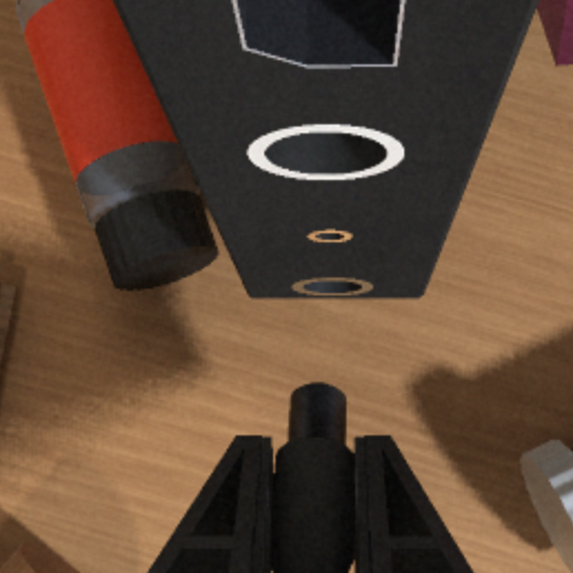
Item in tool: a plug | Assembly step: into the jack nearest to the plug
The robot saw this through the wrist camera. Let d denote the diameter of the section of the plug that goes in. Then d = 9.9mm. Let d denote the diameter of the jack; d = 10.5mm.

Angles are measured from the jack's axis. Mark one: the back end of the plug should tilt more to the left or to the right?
right
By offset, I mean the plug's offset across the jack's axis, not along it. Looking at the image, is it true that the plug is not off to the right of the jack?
Yes
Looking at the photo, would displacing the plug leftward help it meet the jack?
No
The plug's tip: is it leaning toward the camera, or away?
away
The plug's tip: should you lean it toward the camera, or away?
toward
